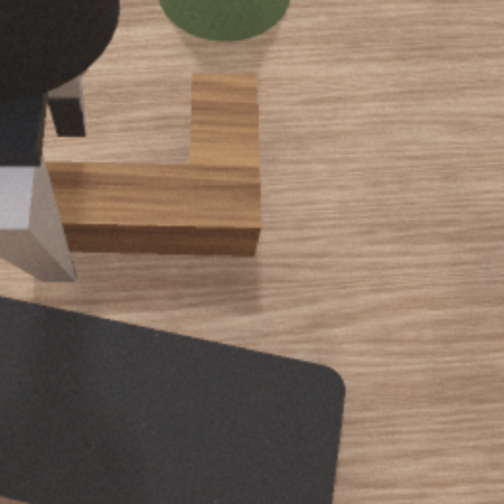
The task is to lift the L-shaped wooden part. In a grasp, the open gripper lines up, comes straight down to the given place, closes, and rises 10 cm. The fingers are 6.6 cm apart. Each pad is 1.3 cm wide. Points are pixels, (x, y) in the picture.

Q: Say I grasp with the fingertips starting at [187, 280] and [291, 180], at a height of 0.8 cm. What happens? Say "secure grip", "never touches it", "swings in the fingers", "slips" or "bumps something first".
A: slips
